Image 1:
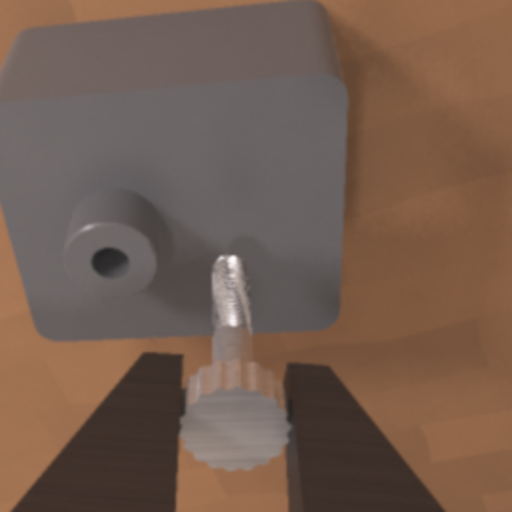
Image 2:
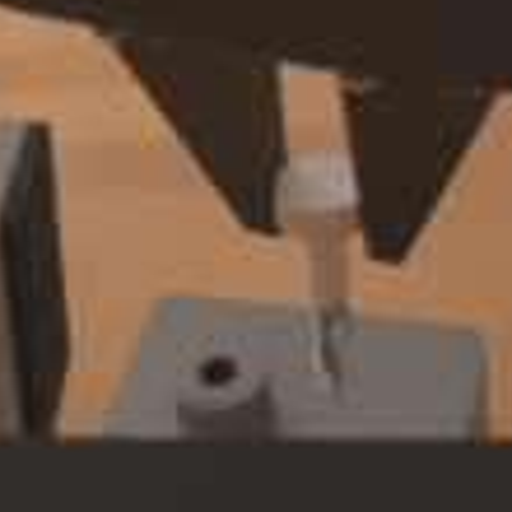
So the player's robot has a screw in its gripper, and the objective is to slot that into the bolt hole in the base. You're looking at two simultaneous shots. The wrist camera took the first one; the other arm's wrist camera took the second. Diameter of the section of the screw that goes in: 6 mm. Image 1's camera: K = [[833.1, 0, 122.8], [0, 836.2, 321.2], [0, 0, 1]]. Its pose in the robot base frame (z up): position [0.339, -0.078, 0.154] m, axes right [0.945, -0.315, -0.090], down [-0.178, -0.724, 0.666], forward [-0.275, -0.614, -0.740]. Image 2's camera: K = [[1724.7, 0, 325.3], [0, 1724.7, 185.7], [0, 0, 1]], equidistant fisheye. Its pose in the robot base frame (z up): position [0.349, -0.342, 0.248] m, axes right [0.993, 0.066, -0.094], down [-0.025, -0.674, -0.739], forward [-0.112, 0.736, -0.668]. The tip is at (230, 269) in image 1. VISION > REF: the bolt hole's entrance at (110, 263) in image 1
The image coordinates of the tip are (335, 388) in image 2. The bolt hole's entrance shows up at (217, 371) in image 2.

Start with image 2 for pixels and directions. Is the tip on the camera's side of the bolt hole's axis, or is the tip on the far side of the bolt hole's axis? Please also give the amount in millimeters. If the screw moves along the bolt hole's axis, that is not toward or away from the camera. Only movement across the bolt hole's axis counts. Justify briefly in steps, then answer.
Image 2: tip at (335, 388), bolt hole at (217, 371)
Image 1: tip at (230, 269), bolt hole at (110, 263)
Let g be the gap along the axis, d the offset away from image 2's camera, and s the offset to the right in image 2
s ≈ 18.2 mm
In image 2 it looks -6.5 mm out along the axis: 0.68 g + 0.73 d - 0.04 s = -6.5
In image 1 it looks -2.3 mm out along the axis: 0.62 g - 0.61 d - 0.49 s = -2.3
Solving: g = 1.5 mm, d = -9.3 mm
Final answer: camera's side, 9.3 mm
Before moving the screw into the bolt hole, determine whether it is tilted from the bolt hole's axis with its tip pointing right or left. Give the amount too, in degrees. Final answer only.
left, 4 deg
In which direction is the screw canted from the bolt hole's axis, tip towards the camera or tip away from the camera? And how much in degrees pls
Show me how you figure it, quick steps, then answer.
If it were straight, the screw would be seen about 41° from end-on
It's seen about 48° from end-on
Its rear end leans 48 - 41 = 7° away from the camera, so its tip points towards the camera
Final answer: towards, 7 deg
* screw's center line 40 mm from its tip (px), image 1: (234, 430)
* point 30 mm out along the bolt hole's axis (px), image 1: (89, 390)
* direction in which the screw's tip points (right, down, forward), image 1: [0.09, -0.57, 0.82]
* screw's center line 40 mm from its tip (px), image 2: (323, 182)
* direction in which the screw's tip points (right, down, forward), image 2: [0.05, 0.82, 0.58]
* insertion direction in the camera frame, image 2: [0.09, 0.74, 0.67]
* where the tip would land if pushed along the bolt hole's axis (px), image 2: (336, 394)
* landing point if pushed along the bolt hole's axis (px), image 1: (230, 264)
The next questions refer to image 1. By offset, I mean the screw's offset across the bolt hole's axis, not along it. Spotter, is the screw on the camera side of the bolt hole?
Yes
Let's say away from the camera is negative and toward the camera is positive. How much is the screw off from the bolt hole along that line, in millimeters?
+1.7 mm
